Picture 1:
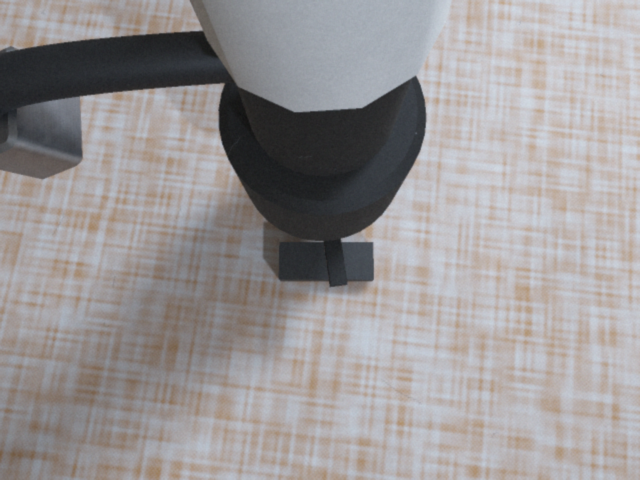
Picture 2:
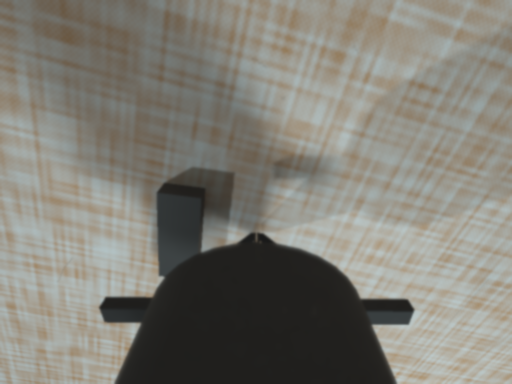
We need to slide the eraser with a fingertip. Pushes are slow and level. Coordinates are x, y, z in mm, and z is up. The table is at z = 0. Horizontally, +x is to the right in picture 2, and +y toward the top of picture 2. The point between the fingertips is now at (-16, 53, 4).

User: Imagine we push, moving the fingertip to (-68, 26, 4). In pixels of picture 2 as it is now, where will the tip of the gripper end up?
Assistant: (169, 274)

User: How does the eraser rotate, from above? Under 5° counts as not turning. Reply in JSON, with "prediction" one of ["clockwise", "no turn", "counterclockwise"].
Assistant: {"prediction": "clockwise"}
